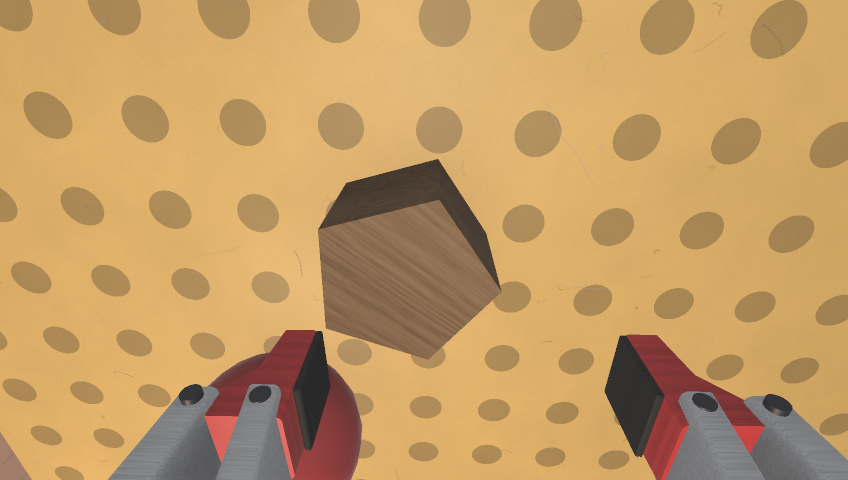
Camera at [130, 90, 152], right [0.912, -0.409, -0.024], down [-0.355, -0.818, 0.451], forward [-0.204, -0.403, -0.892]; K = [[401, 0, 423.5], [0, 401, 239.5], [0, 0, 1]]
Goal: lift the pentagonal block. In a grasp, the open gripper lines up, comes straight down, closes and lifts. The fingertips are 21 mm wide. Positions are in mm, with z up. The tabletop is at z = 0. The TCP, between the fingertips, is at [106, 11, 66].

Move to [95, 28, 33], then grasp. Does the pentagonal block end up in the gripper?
Yes.

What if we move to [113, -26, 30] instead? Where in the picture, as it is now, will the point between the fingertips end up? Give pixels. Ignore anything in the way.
[511, 356]

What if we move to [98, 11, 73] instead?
[442, 387]
